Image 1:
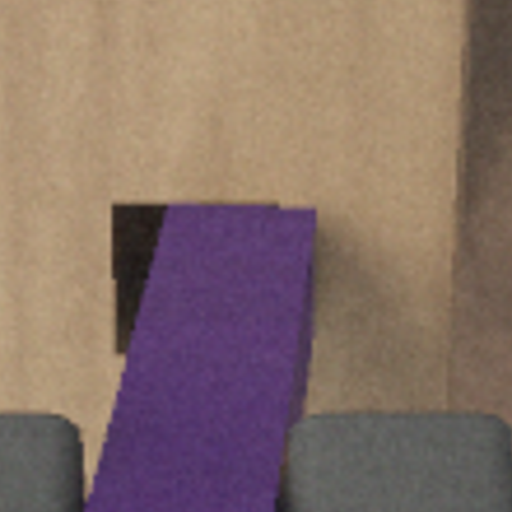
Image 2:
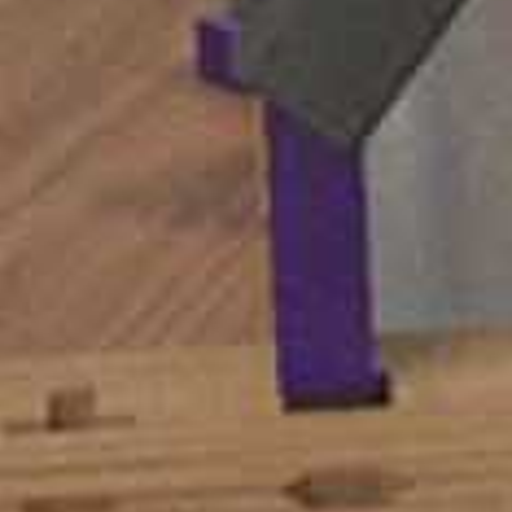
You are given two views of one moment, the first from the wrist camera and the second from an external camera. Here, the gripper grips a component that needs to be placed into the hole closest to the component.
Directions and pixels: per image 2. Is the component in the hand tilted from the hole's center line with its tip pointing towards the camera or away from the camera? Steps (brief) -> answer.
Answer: Tip at (325, 376)
20 mm back along its center line: (314, 163)
If it were straight, that would be at (311, 156)
The difference has a component of 6.5 px towards the camera
At about 3.44 px/mm, that's 6.5 / 3.44 = 1.9 mm
Its back end leans asin(1.9 / 20) = 5° that way, so its tip points away from the camera
So: Away

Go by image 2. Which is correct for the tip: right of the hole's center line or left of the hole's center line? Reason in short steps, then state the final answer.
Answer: Tip at (325, 376), hole at (336, 392)
Gap along the axis ≈ 0.5 mm
Pushed straight in, it lands at (325, 382)
Its miss has a component of 10.4 px left
Scale that way ≈ 11.59 px/mm
Offset = 10.4 / 11.59 = 0.9 mm
So: Left

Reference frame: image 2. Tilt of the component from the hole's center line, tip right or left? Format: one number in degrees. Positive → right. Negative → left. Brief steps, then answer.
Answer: Tip at (325, 376)
20 mm back along its center line: (314, 163)
If it were straight, that would be at (311, 156)
The difference has a component of 2.0 px right
At about 11.76 px/mm, that's 2.0 / 11.76 = 0.2 mm
Its back end leans asin(0.2 / 20) = 1° that way, so its tip points left
So: -1

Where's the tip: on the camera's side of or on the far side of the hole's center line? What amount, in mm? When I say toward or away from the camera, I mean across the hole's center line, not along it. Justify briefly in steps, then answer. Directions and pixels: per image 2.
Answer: Image 2: tip at (325, 376), hole at (336, 392)
Image 1: tip at (242, 270), hole at (195, 280)
Let g be the gap along the axis, d the offset away from image 2's camera, and s the offset to the right in image 2
s ≈ -0.9 mm
In image 2 it looks 1.4 mm out along the axis: 0.94 g + 0.33 d = 1.4
In image 1 it looks 2.7 mm across the axis (right is positive): 1.0 d - 0.02 s = 2.7
Solving: g = 0.5 mm, d = 2.7 mm
So: 2.7 mm to the far side

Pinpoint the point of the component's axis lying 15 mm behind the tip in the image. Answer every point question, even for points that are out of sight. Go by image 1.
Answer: (220, 380)

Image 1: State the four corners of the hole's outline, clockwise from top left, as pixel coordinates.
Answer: (111, 203), (278, 203), (276, 355), (113, 355)

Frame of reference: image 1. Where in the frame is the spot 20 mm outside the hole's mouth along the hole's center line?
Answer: (196, 431)

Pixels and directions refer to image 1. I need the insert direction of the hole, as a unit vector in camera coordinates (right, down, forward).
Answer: [0.00, -0.42, 0.91]

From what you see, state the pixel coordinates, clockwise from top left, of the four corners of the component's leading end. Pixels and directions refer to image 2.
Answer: (280, 361), (366, 356), (371, 392), (283, 397)

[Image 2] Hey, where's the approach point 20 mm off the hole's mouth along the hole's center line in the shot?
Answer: (323, 170)

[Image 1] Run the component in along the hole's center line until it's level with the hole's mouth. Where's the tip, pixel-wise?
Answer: (241, 266)
